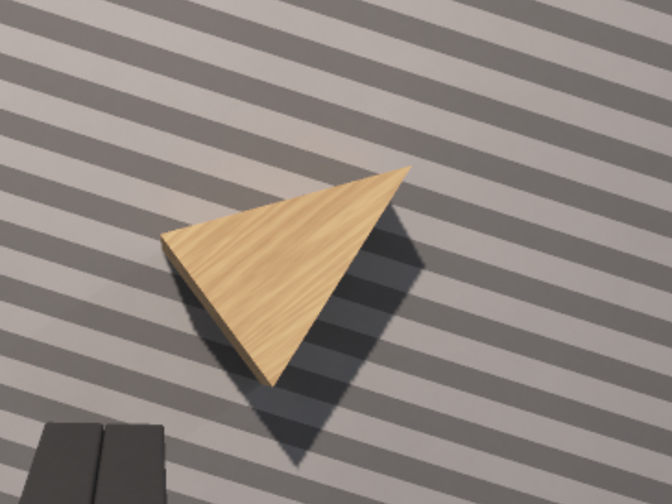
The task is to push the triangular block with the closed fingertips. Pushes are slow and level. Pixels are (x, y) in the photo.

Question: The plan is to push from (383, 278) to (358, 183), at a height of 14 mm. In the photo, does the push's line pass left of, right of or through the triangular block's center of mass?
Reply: Right of it

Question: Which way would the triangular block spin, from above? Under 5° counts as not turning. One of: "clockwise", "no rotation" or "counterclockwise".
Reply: counterclockwise
